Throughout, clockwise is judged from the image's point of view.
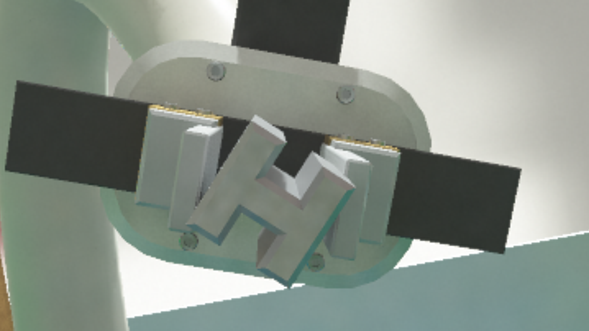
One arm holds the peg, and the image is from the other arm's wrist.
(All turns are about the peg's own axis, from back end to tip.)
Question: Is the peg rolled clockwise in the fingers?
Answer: yes
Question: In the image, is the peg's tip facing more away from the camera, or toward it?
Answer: toward
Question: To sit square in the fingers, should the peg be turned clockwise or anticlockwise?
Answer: anticlockwise
